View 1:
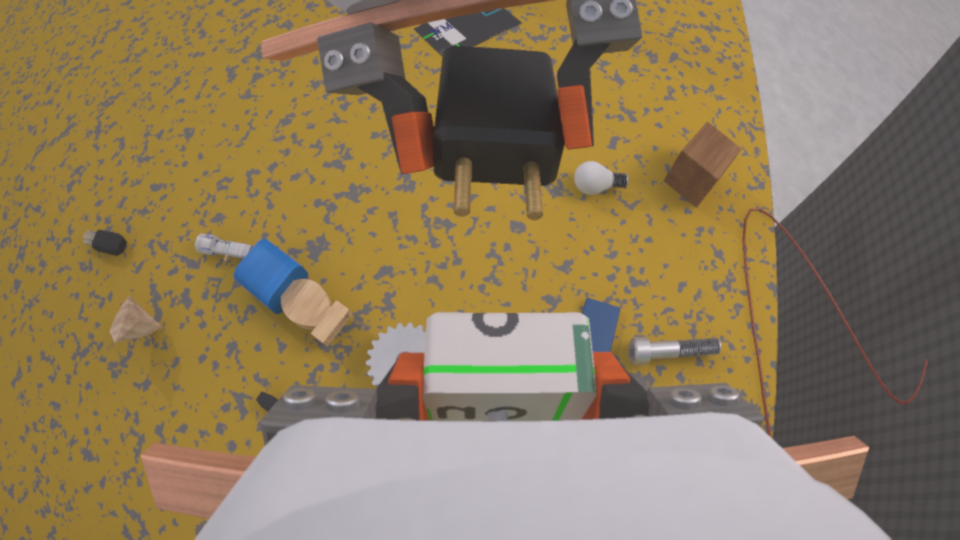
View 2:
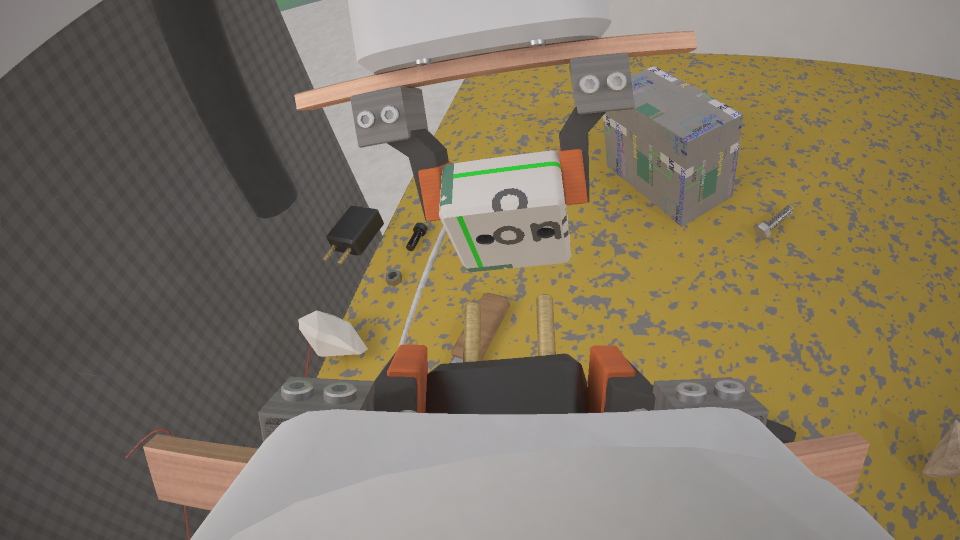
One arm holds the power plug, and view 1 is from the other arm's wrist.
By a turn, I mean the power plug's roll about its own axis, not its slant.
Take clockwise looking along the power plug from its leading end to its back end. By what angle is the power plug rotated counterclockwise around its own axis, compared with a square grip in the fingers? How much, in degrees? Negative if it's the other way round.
-16
